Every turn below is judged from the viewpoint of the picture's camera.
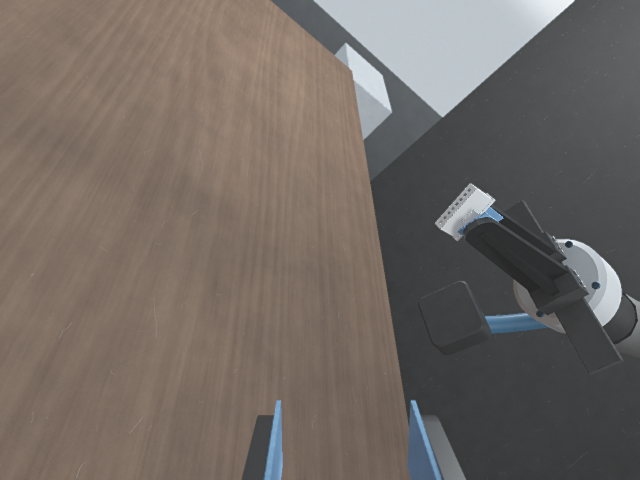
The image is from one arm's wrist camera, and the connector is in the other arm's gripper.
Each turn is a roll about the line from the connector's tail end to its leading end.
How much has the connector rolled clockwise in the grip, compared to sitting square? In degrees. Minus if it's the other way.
-16

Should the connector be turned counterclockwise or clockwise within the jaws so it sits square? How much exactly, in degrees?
clockwise, 16°

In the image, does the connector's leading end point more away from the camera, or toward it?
toward
